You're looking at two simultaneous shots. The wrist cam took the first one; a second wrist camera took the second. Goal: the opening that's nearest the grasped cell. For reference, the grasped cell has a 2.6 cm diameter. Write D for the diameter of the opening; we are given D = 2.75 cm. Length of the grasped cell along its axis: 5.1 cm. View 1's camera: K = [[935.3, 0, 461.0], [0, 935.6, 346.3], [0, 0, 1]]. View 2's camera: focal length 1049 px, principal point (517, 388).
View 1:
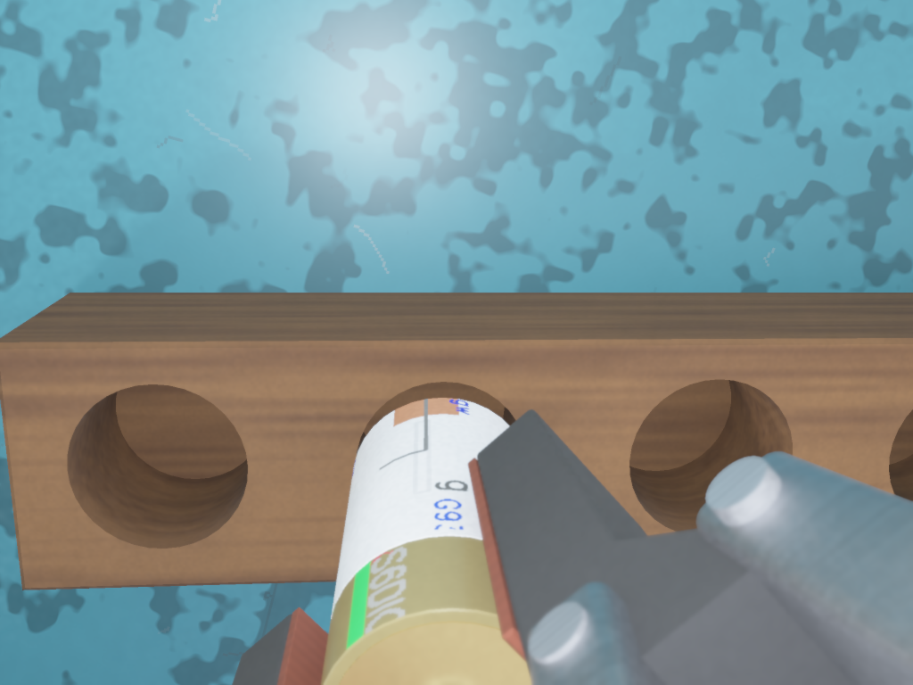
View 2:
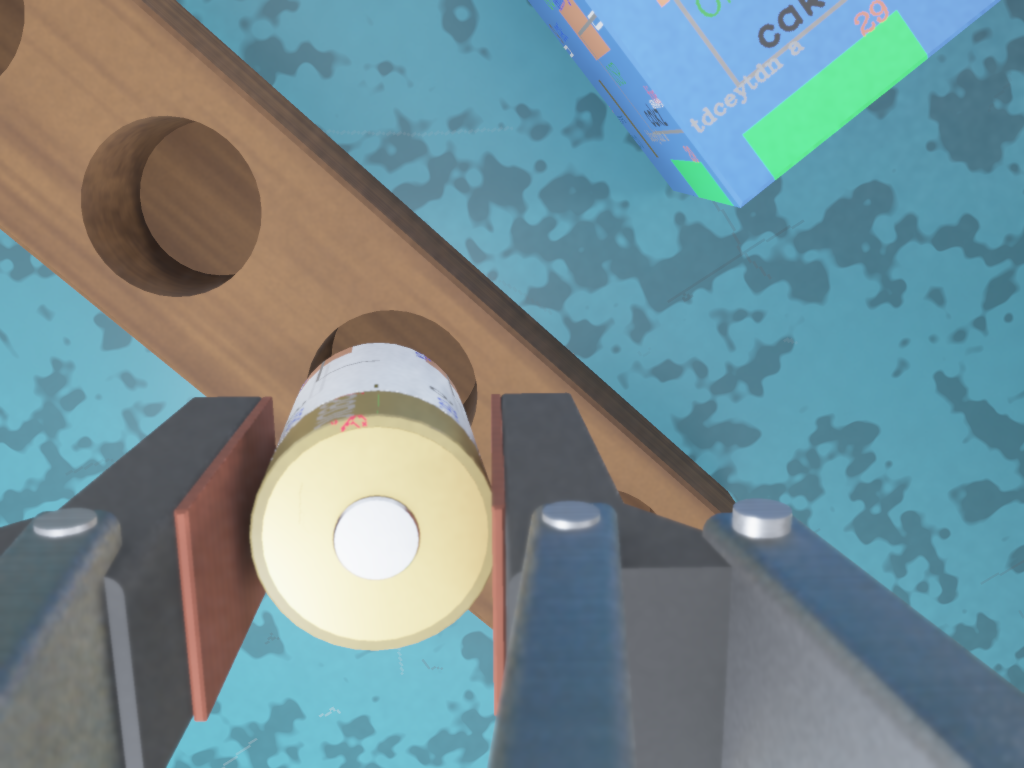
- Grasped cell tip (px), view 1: (441, 477)
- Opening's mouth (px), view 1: (442, 463)
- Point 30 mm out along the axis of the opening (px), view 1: (457, 552)
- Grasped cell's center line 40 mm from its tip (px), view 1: (447, 655)
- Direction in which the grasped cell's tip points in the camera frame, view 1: [-0.04, -0.35, 0.94]
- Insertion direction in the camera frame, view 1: [-0.09, -0.26, 0.96]
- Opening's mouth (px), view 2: (392, 394)
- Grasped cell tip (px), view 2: (379, 427)
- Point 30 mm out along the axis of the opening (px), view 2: (371, 447)
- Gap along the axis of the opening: 11.2 mm
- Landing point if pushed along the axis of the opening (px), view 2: (386, 409)
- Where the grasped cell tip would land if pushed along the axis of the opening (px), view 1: (436, 449)
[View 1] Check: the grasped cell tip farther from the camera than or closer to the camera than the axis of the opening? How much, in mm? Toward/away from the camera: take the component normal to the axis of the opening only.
Closer, 2.6 mm
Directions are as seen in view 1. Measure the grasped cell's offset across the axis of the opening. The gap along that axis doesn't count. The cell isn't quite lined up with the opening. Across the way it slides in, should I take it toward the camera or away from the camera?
away
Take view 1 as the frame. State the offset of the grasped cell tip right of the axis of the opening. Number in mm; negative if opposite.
-0.5
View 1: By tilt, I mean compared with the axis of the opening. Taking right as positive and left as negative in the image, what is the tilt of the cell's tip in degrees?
4°
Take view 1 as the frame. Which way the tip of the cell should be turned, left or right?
It should be turned to the left.
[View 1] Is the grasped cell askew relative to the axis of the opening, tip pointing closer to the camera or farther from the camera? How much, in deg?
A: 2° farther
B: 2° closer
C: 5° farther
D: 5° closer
D
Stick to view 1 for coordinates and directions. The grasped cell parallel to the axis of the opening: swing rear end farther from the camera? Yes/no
No
